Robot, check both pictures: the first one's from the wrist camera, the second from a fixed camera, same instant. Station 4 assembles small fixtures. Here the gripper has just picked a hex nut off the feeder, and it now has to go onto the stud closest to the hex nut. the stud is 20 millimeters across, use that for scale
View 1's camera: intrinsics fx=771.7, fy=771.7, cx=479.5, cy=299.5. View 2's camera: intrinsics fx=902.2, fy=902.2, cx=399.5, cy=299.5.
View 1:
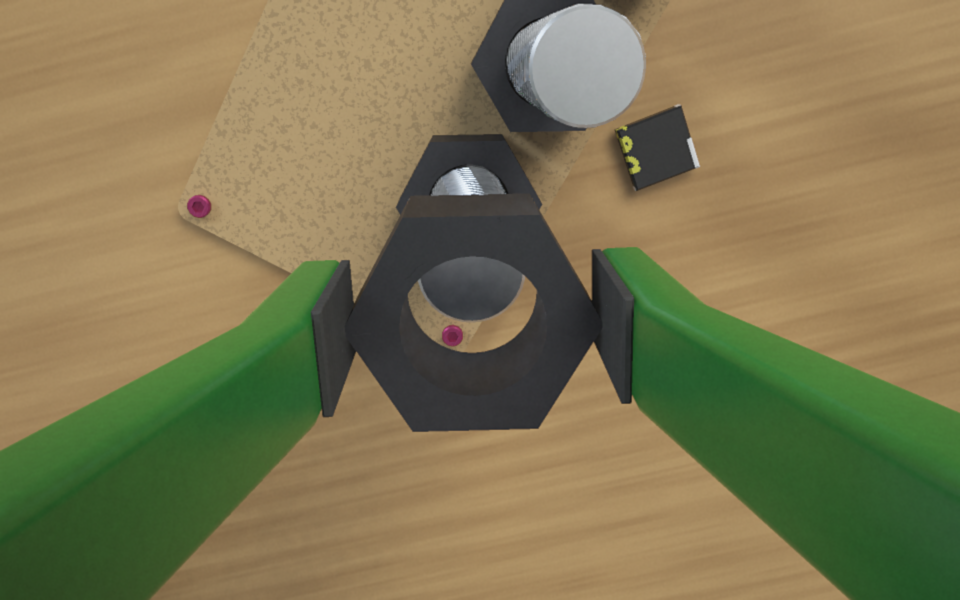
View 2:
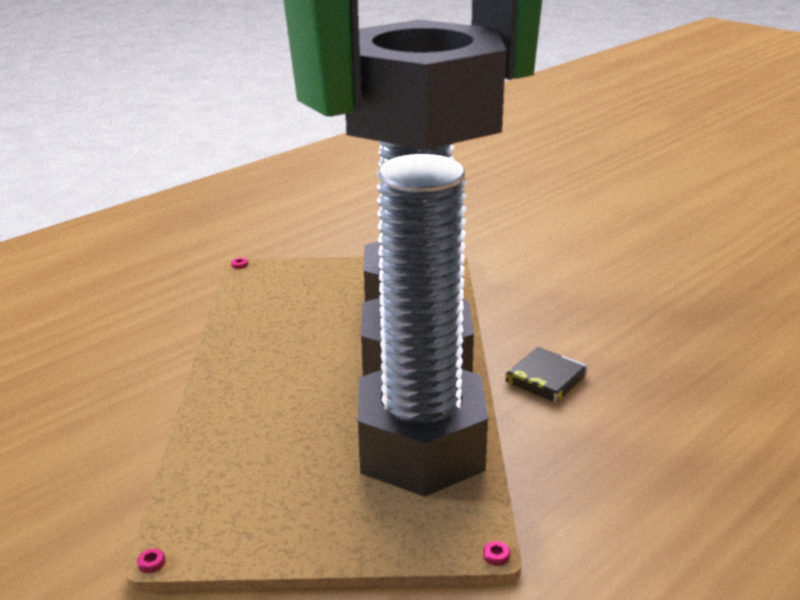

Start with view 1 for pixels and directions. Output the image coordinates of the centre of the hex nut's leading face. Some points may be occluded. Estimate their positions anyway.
(472, 292)
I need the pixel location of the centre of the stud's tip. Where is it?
(471, 272)
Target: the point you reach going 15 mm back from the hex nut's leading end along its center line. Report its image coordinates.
(473, 323)
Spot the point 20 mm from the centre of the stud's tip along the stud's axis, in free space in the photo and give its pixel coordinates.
(472, 307)
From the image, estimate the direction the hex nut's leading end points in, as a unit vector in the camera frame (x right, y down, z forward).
[-0.02, -0.30, 0.95]
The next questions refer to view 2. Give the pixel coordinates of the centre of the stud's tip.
(421, 169)
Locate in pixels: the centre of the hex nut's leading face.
(422, 120)
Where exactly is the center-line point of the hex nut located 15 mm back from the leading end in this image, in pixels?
(422, 49)
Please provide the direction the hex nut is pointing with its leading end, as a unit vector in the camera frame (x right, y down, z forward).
[0.01, 0.87, 0.50]
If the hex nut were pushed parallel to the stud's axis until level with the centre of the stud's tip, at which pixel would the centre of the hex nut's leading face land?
(422, 170)
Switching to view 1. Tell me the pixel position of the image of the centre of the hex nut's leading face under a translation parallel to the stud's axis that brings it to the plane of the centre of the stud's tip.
(471, 273)
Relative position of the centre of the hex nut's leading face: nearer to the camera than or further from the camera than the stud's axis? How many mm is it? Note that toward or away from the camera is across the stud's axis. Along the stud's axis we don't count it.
Further, 0.3 mm
